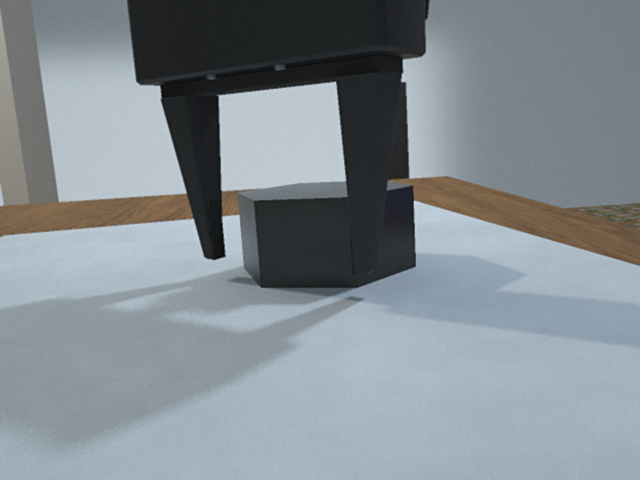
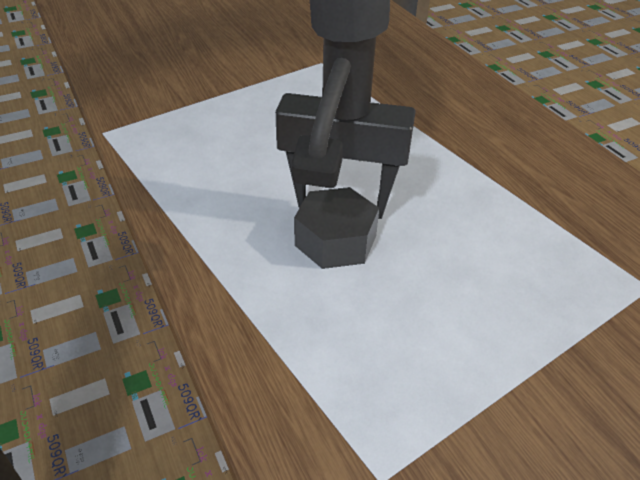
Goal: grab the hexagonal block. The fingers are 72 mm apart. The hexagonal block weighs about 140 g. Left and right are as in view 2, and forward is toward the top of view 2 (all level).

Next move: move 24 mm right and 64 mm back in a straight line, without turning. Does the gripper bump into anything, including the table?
Yes
